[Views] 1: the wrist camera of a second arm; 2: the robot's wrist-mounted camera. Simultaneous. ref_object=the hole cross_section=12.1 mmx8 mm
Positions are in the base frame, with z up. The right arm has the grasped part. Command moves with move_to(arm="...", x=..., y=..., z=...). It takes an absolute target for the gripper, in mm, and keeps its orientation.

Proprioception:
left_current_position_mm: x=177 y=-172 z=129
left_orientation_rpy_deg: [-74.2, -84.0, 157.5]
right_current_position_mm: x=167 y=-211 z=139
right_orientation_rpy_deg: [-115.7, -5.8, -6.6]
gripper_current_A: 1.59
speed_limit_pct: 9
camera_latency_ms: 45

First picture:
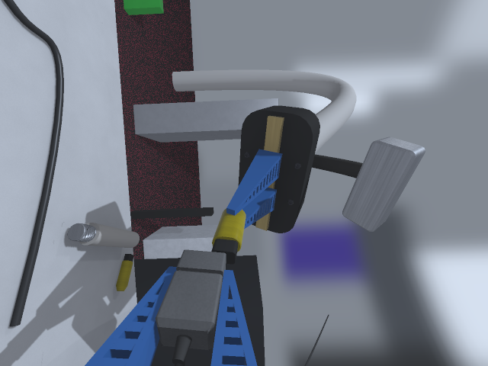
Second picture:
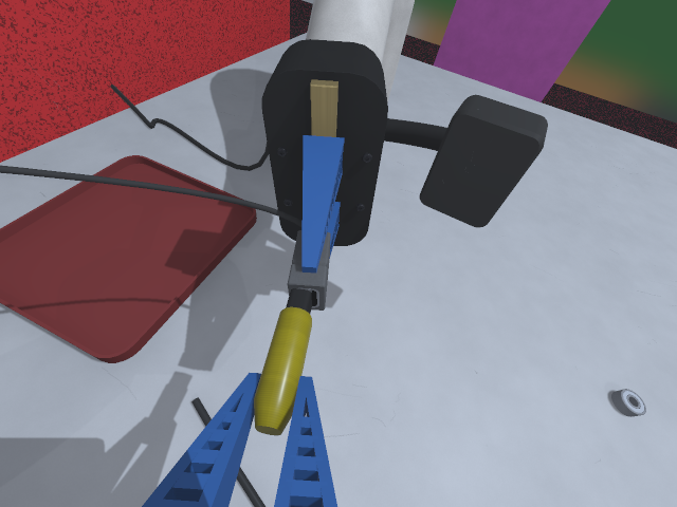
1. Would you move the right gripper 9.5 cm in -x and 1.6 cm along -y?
move_to(arm="right", x=72, y=-227, z=139)
